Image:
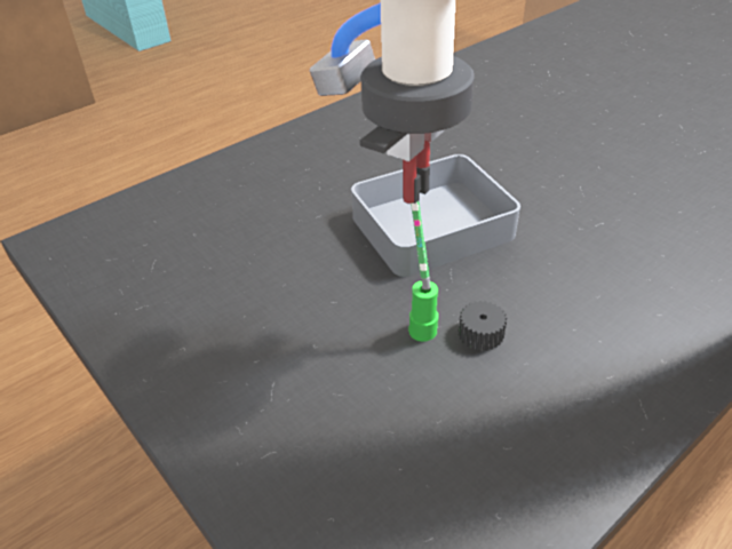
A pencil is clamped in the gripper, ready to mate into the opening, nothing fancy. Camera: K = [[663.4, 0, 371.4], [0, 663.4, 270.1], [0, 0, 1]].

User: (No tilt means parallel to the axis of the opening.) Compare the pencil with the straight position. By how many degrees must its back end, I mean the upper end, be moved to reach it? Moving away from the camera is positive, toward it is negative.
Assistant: -14.7°
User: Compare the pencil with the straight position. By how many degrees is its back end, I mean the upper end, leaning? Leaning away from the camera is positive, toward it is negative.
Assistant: +14.7°
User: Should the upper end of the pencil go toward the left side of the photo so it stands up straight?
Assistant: No
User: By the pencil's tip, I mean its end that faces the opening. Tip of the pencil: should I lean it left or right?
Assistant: Left.
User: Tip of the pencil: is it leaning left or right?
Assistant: Right.
